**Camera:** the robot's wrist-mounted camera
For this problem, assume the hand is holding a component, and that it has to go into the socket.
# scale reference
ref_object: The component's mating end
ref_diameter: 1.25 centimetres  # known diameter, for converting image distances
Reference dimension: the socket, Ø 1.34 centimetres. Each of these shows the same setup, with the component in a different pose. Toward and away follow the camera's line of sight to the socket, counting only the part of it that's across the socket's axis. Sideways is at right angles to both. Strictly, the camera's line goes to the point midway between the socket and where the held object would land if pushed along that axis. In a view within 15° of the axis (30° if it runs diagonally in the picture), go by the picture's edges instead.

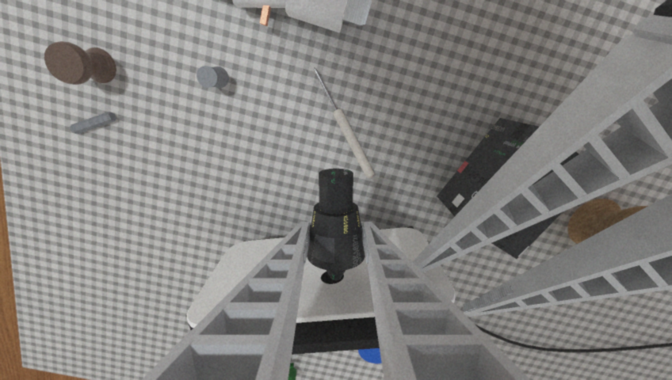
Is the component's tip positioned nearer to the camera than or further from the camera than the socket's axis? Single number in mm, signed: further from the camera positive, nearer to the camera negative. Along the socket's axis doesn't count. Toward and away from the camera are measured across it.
-11.6

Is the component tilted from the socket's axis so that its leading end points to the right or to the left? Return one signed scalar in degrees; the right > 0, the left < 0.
-5.5

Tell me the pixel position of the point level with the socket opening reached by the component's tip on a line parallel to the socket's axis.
[337, 289]

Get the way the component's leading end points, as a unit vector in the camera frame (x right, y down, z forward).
[0.00, 0.94, 0.34]

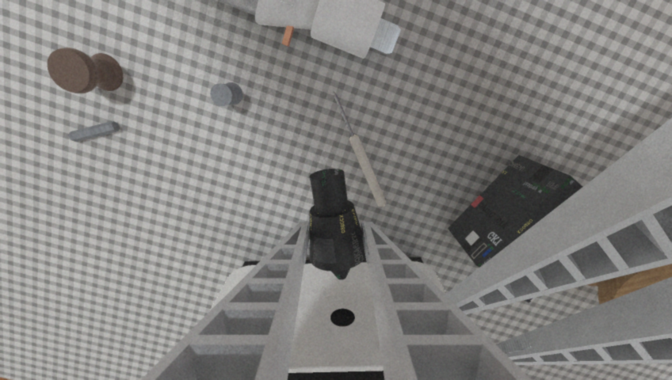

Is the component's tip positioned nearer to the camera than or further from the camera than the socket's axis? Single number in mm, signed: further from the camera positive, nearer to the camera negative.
+3.4

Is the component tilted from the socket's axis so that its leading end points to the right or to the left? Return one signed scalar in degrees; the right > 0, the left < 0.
+5.8

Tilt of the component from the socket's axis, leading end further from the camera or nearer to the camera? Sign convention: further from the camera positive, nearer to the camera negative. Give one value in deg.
+0.6

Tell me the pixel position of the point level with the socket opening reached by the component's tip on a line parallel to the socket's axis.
[342, 312]

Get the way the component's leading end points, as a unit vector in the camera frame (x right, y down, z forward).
[0.13, 0.93, 0.35]

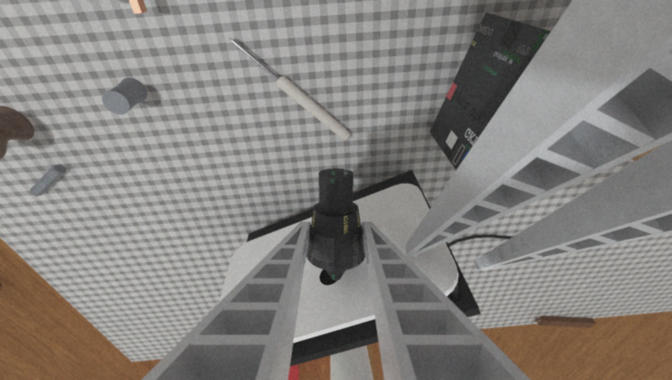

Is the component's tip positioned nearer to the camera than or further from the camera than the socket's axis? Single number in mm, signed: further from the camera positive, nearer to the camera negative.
-6.6

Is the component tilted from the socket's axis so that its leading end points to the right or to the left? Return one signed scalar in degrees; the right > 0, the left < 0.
-30.0

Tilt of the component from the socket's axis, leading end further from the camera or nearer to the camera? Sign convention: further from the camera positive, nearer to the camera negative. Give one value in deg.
-5.8

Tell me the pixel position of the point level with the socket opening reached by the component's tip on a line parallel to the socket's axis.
[337, 280]

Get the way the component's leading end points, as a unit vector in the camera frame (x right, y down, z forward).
[0.00, 0.94, 0.34]

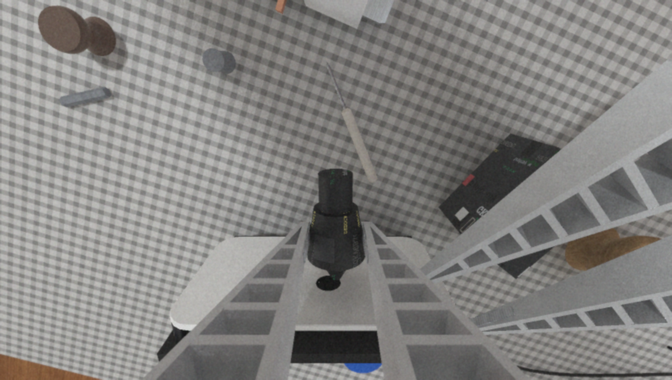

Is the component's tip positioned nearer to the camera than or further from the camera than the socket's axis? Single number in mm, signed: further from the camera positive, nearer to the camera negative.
-2.7

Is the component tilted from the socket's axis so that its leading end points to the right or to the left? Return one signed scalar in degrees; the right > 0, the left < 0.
+0.4

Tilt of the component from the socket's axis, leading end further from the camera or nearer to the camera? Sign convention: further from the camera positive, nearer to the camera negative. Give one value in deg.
+0.5

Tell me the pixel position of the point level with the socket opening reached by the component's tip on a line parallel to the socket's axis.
[336, 286]

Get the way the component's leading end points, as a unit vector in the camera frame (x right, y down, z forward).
[0.01, 0.94, 0.35]

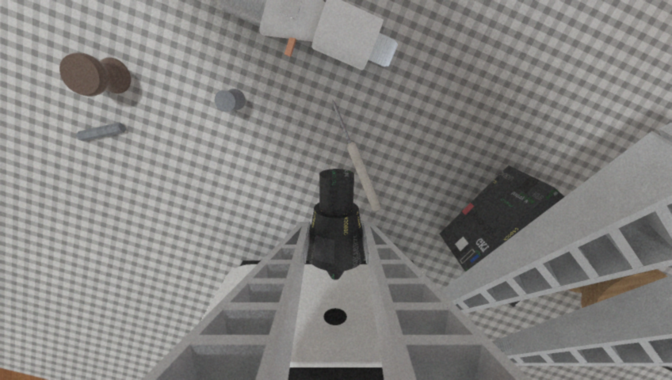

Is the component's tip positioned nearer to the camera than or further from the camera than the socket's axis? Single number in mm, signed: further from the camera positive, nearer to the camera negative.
-3.0

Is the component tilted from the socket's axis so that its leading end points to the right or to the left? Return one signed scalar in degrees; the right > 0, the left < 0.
-0.7

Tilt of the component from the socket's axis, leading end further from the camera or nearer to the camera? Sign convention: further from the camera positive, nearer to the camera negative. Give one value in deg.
+1.7

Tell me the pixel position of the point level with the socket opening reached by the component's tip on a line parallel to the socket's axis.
[335, 320]

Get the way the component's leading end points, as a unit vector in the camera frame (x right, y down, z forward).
[-0.01, 0.93, 0.37]

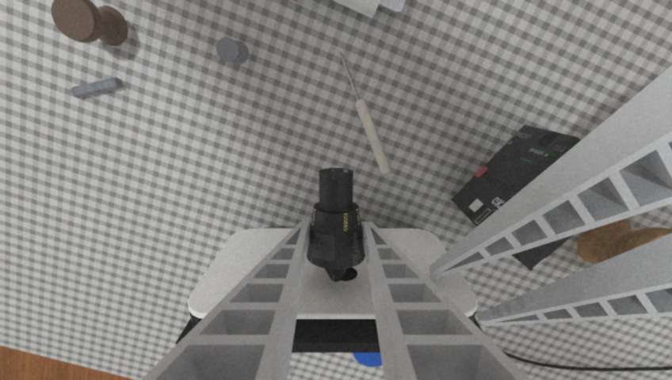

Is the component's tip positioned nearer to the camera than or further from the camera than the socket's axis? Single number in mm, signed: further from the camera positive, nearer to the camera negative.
-5.6

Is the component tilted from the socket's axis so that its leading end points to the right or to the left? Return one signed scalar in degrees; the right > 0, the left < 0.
+0.1

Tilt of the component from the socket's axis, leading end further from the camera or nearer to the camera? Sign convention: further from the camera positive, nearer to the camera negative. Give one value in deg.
-4.1

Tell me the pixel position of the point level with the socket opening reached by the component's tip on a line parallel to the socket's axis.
[335, 279]

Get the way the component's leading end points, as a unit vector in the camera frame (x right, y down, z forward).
[0.00, 0.96, 0.27]

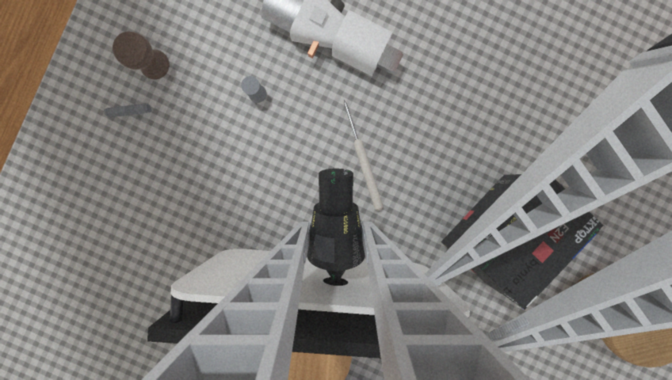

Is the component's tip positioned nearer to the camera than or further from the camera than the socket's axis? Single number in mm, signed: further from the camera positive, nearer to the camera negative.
-0.2

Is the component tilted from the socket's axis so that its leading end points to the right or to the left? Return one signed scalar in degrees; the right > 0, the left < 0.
+4.0

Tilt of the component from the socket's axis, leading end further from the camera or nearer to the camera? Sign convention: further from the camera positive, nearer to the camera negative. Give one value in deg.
+17.8

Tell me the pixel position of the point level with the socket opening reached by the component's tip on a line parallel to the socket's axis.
[335, 281]

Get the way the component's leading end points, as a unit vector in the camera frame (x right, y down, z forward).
[0.00, 0.94, 0.34]

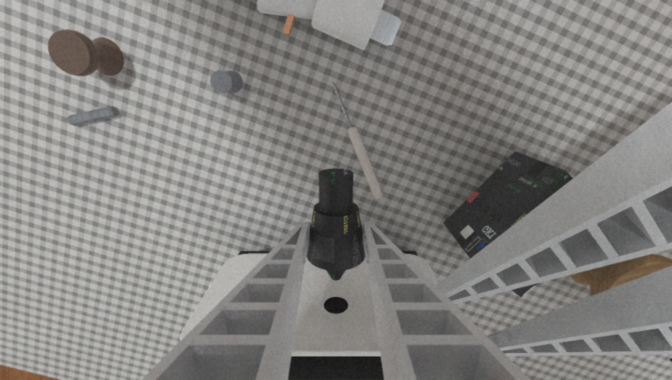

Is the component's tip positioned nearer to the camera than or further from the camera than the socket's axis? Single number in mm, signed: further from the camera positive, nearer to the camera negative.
0.0

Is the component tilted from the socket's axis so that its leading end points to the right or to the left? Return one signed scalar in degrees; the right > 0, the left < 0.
0.0

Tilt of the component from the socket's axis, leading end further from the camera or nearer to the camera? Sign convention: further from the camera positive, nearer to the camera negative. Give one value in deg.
0.0

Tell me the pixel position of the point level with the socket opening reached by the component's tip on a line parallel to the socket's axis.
[336, 304]

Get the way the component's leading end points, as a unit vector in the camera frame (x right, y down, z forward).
[0.00, 0.94, 0.34]
